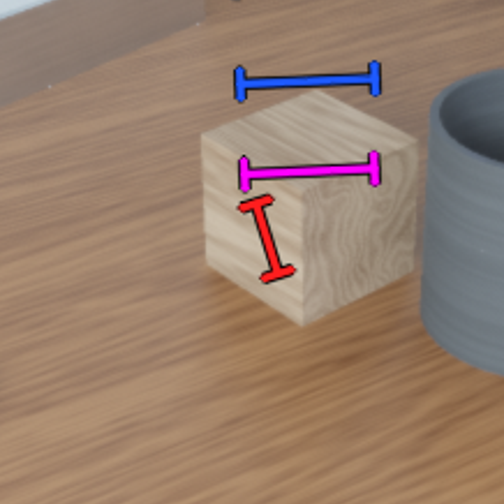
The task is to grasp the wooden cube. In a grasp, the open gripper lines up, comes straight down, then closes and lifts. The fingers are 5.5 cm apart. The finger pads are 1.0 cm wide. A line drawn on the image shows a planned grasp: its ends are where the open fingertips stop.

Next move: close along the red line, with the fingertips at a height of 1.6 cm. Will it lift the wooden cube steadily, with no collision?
No
